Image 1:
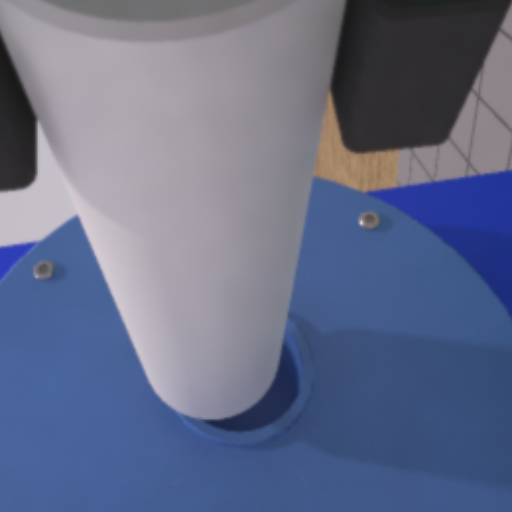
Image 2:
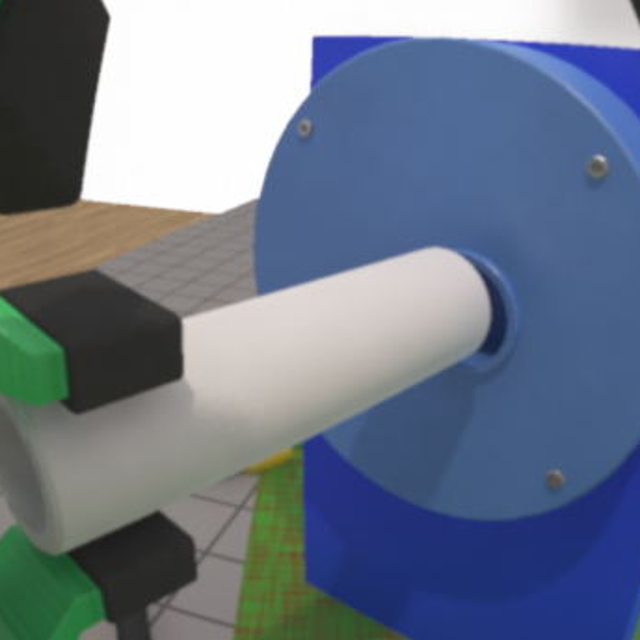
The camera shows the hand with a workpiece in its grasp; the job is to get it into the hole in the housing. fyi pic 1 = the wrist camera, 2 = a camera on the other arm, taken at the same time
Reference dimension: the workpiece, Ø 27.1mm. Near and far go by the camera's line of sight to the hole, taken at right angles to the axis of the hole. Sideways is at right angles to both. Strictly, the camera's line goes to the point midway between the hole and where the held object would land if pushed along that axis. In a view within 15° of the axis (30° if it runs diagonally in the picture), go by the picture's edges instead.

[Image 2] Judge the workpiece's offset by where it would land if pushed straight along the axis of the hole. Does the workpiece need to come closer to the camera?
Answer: No.
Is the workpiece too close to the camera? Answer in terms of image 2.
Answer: Yes.
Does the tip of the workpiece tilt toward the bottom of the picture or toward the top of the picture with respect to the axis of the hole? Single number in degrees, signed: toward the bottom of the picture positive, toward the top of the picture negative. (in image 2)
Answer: +1.1
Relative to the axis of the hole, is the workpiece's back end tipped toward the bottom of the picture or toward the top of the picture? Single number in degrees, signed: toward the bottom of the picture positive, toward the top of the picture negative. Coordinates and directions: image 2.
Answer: -1.1
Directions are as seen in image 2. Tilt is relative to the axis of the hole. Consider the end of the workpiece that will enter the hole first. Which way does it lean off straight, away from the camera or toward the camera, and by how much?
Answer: Toward the camera, 1.9°
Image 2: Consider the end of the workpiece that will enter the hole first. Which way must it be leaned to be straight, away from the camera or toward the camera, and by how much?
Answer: Away from the camera, 1.9°
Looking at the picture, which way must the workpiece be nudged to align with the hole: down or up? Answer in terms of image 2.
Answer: Down
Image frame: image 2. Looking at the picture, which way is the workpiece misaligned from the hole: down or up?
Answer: Up
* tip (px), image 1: [211, 351]
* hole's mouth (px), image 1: [239, 367]
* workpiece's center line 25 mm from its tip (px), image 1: [206, 305]
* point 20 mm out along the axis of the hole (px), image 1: [238, 332]
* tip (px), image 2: [440, 304]
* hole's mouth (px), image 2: [458, 314]
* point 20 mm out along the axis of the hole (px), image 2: [412, 336]
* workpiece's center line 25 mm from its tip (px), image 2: [371, 332]
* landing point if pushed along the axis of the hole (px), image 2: [463, 294]
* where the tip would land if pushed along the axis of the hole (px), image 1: [213, 367]
